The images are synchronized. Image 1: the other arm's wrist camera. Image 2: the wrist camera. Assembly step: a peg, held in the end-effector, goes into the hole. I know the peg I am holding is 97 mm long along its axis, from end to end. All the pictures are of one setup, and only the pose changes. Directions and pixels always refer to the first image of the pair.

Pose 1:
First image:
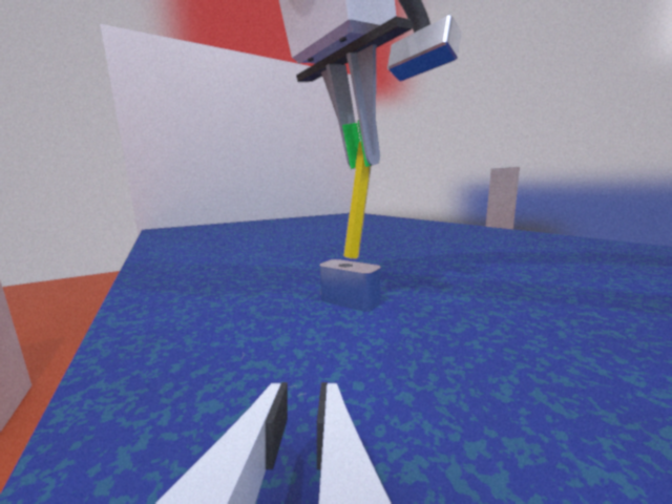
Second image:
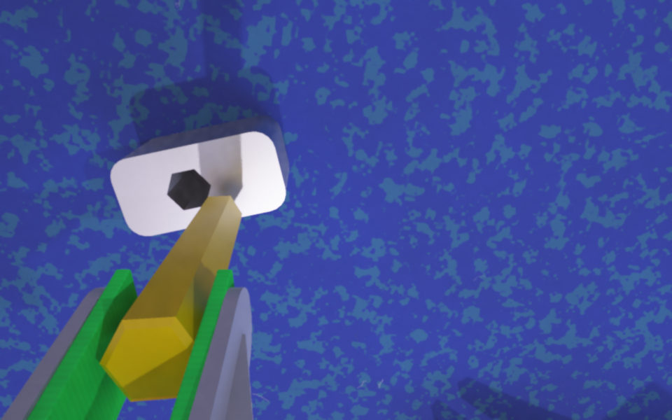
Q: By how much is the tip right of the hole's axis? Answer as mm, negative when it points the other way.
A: +5.1

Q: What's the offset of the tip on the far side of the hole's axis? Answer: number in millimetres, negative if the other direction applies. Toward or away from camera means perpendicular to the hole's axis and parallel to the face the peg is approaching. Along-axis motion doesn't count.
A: -11.8

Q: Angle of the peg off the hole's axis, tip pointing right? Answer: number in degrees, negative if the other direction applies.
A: -9

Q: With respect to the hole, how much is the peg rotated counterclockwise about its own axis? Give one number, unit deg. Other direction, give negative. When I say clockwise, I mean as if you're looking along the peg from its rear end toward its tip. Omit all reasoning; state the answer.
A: -11

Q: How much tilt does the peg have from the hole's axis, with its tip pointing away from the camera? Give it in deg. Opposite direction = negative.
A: -3
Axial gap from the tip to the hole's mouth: 10.5 mm

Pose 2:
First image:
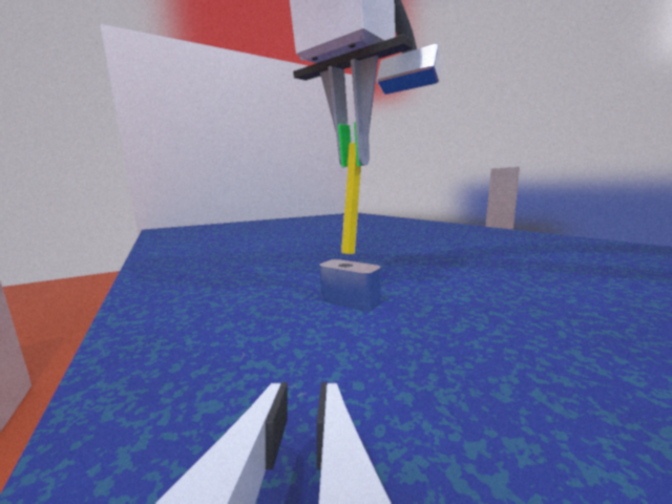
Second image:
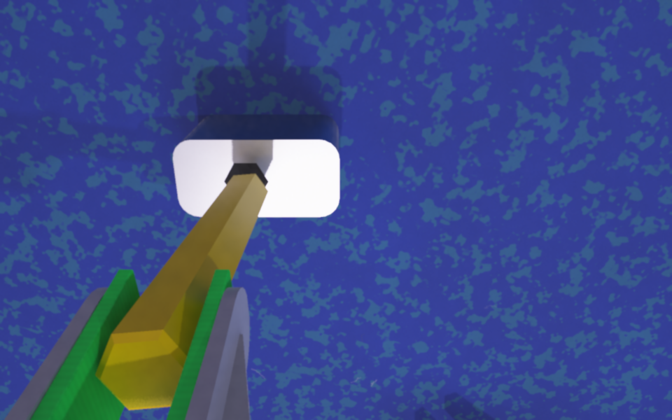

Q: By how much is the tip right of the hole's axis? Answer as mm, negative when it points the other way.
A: +2.3

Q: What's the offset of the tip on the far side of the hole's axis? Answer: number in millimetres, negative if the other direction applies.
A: -0.5

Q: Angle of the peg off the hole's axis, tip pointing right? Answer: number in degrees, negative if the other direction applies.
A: -5

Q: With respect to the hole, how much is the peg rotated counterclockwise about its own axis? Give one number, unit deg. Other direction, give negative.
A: +4

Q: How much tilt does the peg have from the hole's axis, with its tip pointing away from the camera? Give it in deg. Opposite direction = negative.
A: -6
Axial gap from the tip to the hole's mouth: 11.6 mm

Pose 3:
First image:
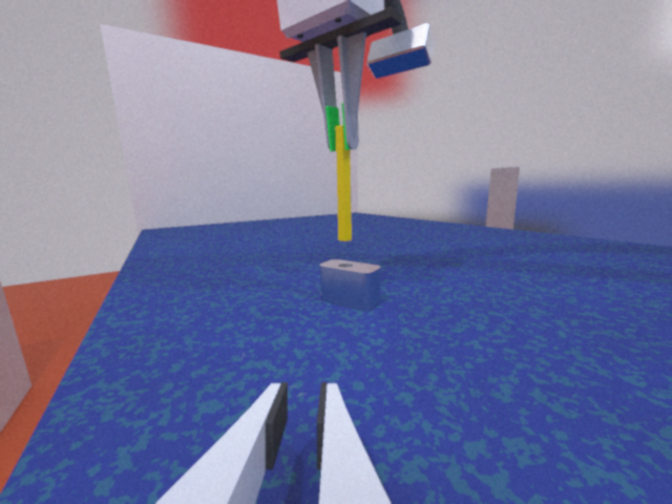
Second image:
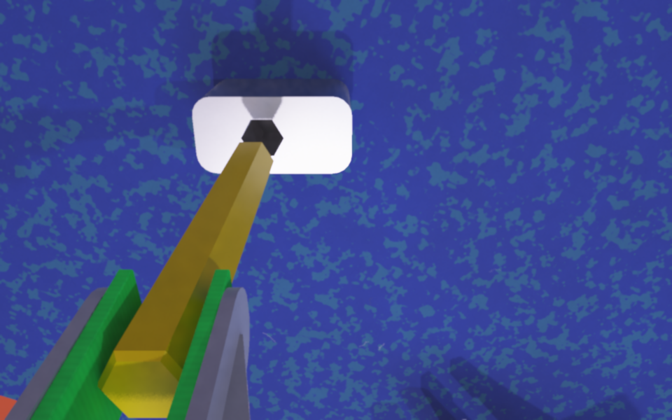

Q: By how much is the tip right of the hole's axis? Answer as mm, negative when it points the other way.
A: 0.0

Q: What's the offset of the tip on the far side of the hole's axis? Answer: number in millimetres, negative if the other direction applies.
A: 0.0

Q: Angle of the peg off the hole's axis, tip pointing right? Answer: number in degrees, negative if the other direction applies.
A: 0

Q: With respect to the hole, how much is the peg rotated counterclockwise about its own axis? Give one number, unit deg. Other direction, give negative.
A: 0

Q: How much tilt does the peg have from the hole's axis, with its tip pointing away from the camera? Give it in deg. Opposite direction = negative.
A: 0
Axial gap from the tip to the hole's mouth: 23.7 mm

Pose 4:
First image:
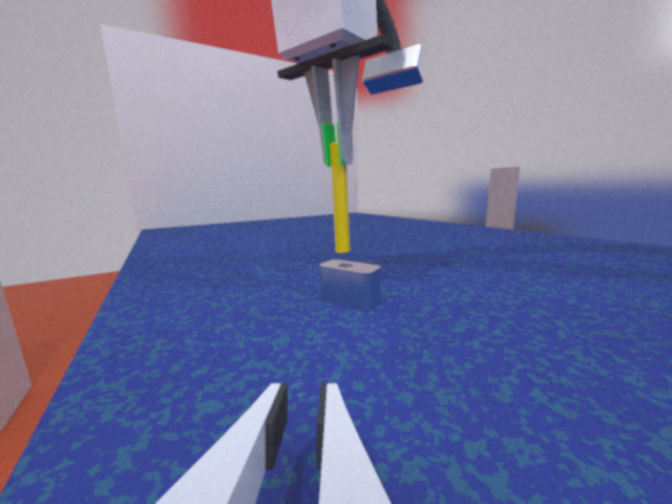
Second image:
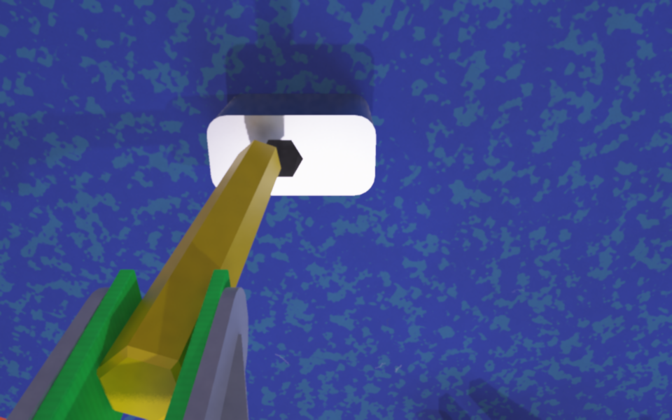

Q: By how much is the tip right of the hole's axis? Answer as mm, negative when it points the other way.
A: -2.3

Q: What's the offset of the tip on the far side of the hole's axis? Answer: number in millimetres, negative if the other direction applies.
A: +5.7

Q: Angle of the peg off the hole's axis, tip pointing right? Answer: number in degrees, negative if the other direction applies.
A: +1

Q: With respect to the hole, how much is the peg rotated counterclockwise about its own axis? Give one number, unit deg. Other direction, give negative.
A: -20

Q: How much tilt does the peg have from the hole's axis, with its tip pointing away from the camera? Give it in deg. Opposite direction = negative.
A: -1
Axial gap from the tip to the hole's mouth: 11.8 mm

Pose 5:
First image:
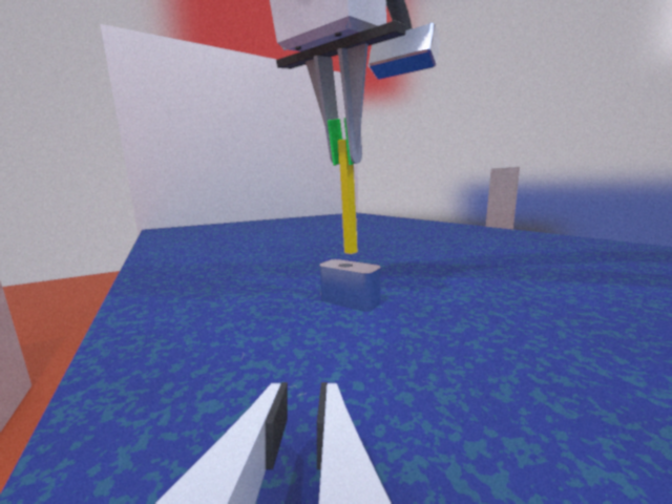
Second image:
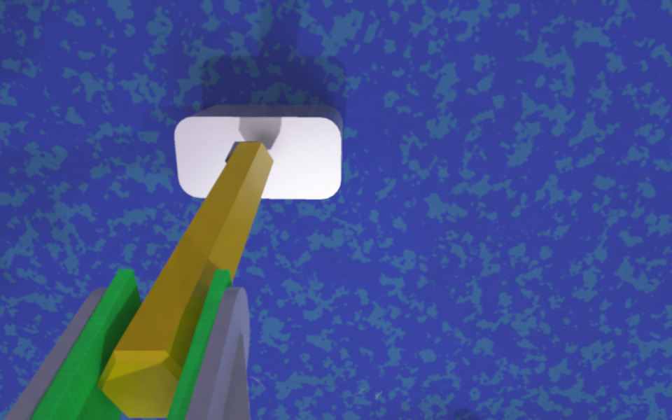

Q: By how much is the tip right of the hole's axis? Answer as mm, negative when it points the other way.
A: +5.3

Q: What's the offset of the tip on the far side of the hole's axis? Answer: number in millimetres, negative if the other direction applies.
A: +0.4

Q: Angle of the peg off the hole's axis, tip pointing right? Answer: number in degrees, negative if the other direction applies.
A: +2

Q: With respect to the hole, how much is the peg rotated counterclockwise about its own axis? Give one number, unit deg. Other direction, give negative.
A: 0

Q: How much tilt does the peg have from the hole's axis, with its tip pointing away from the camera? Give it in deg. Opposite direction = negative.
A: +6
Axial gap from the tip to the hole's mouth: 12.6 mm
